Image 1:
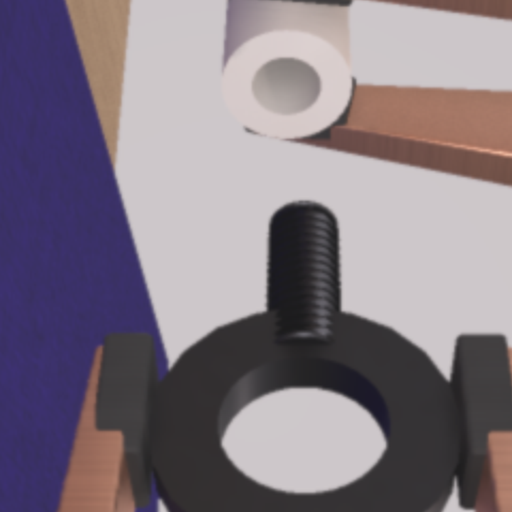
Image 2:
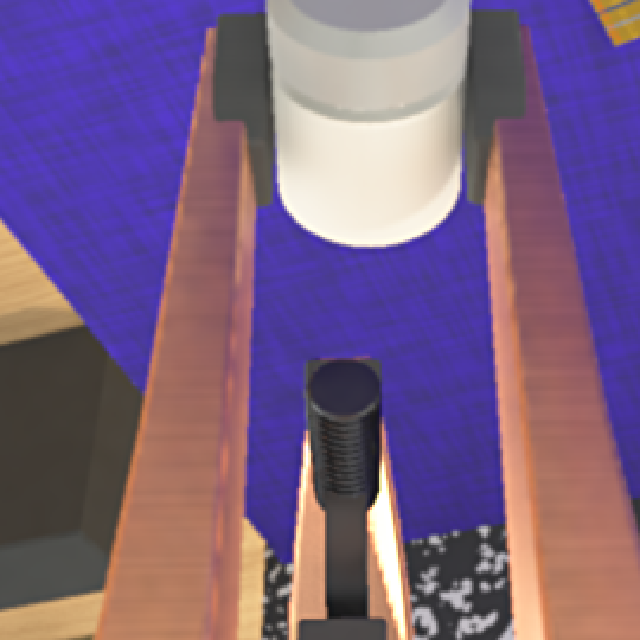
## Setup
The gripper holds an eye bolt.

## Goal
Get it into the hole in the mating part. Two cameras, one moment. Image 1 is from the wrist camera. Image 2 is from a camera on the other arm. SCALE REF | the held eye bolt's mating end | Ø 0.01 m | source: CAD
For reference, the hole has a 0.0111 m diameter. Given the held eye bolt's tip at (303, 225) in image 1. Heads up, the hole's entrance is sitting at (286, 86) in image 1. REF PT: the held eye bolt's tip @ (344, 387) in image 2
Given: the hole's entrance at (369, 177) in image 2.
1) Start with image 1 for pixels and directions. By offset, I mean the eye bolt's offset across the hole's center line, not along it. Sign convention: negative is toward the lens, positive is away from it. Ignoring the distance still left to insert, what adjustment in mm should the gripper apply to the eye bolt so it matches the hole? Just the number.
3.5
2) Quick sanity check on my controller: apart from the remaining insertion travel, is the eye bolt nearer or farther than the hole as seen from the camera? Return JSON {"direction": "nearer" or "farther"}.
{"direction": "nearer"}
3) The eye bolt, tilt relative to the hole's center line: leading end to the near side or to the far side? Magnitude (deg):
0°
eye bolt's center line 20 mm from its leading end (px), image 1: (303, 333)
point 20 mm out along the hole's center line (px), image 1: (285, 168)
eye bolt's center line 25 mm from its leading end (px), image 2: (347, 492)
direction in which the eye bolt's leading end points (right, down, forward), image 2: [-0.01, -0.76, -0.65]
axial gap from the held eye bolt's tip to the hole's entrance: 36.2 mm
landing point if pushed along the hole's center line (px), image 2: (338, 195)
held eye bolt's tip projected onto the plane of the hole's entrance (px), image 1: (303, 68)
